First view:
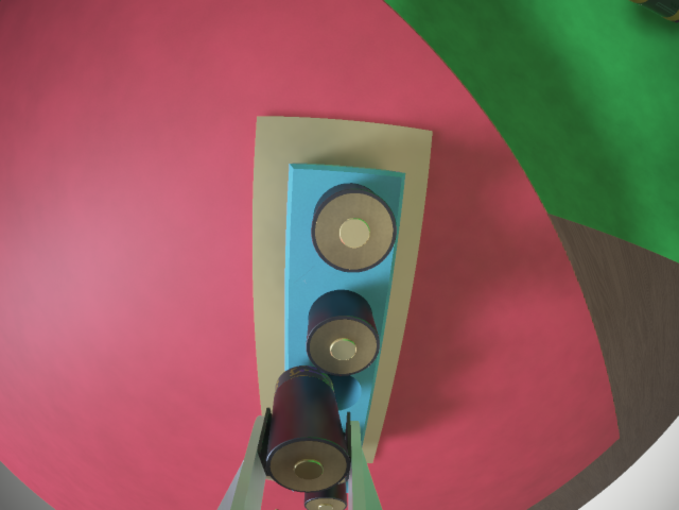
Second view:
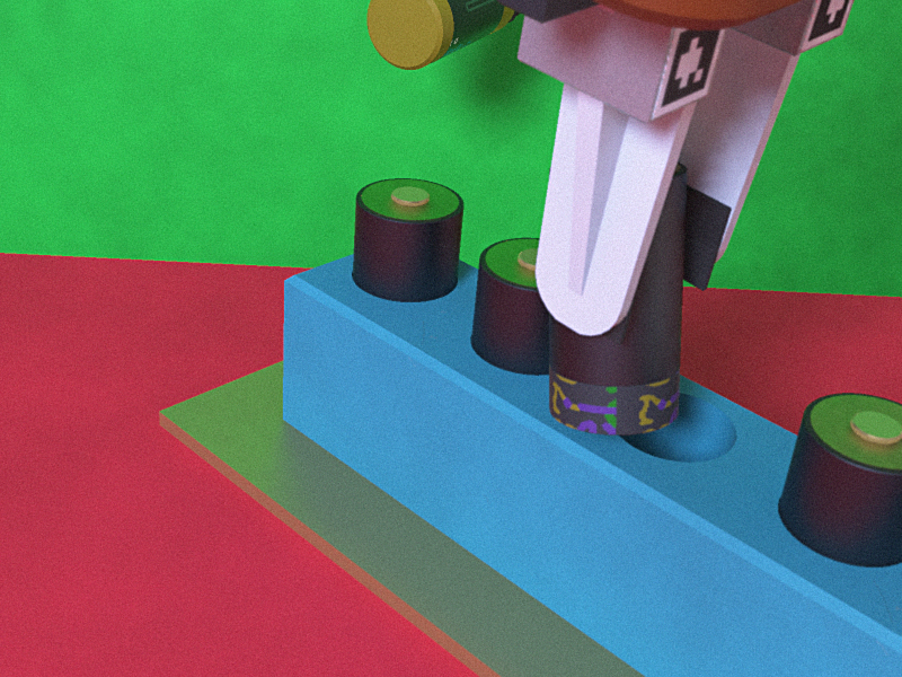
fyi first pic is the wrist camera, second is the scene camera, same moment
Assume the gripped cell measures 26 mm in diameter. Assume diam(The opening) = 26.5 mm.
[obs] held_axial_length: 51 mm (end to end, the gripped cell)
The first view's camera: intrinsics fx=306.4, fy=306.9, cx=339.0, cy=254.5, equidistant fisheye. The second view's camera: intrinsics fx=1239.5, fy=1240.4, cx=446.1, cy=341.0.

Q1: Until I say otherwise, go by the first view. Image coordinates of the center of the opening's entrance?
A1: [333, 392]
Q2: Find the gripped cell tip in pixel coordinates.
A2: [304, 390]
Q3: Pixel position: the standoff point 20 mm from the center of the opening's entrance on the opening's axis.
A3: [334, 423]
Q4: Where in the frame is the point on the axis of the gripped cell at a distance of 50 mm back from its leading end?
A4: [308, 468]
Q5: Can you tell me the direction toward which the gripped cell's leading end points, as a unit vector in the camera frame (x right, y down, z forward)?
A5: [-0.12, -0.09, 0.99]
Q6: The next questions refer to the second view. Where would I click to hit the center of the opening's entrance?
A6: [673, 424]
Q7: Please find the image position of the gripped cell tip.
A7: [613, 410]
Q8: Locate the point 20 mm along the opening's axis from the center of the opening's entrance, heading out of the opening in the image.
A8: [689, 342]
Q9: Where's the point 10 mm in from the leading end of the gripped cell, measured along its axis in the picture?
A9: [614, 364]
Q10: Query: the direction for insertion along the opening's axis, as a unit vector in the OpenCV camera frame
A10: [-0.08, 0.86, 0.51]
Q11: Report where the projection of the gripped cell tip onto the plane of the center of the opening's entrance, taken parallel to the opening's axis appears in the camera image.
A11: [609, 435]
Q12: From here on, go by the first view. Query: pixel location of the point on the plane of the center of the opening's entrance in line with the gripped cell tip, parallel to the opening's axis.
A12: [304, 381]
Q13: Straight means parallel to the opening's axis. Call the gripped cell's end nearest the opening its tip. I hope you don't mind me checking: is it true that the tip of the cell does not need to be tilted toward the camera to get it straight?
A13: No
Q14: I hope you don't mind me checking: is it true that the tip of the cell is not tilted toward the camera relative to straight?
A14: Yes
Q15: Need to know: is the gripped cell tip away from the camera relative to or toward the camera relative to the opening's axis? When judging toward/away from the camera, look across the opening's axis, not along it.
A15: toward
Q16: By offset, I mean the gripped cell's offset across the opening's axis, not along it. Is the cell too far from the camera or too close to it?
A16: Too close to the camera, by 6.5 mm.
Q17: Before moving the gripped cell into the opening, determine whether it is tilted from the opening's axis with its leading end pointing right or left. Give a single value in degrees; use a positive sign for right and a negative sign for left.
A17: -4
